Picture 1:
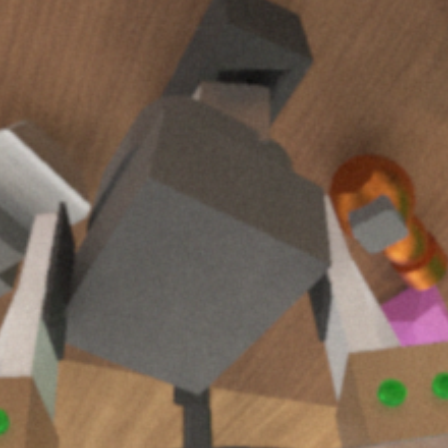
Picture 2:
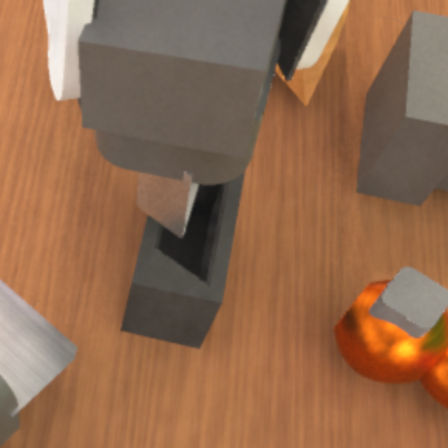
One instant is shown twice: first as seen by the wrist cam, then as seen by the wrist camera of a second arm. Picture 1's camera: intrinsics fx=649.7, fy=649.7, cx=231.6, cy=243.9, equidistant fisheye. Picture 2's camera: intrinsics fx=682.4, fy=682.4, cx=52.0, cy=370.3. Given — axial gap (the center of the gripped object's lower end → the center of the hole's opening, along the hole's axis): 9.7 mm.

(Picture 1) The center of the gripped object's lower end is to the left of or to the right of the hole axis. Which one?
Left
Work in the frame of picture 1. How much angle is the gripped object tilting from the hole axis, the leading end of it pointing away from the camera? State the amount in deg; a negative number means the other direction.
2.7
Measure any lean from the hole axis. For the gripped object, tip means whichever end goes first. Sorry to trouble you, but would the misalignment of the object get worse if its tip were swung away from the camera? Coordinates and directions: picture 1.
Yes
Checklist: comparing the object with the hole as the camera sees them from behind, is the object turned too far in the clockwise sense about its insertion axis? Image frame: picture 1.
Yes
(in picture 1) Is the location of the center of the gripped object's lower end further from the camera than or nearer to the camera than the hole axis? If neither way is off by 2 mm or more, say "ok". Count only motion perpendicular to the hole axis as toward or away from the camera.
Nearer
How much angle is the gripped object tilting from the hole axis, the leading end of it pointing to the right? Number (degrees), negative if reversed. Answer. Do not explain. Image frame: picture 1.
5.0
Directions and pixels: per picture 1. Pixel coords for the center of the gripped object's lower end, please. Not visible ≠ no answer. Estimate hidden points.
[202, 127]
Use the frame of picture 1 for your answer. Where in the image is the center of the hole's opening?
[224, 120]
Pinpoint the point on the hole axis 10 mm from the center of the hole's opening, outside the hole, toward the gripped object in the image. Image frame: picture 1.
[226, 143]
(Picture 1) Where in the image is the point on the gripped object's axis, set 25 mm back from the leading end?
[192, 192]
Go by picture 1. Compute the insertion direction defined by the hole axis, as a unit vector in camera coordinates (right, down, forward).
[-0.05, -0.71, 0.70]
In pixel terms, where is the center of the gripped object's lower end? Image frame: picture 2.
[173, 181]
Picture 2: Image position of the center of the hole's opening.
[192, 215]
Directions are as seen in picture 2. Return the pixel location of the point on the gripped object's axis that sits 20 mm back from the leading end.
[180, 122]
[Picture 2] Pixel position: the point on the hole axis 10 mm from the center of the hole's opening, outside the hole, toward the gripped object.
[200, 191]
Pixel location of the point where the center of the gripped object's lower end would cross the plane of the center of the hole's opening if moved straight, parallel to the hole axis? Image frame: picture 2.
[167, 204]
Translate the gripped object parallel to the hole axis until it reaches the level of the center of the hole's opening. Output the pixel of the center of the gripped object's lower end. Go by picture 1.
[201, 104]
